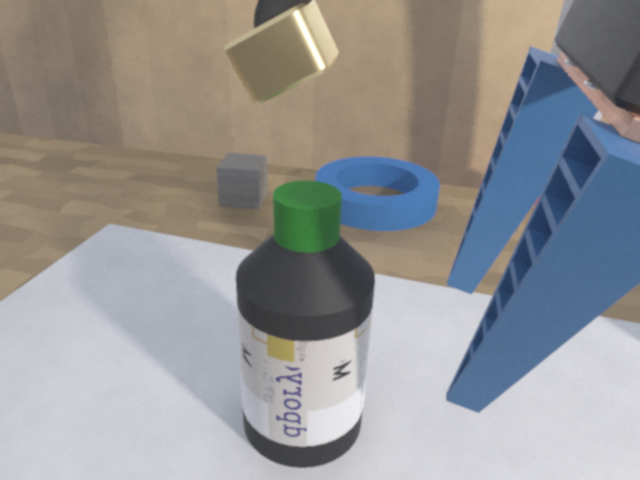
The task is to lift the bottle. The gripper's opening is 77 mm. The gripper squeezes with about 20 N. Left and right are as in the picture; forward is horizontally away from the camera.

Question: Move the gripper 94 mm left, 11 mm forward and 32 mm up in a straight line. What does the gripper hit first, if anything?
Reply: Nothing
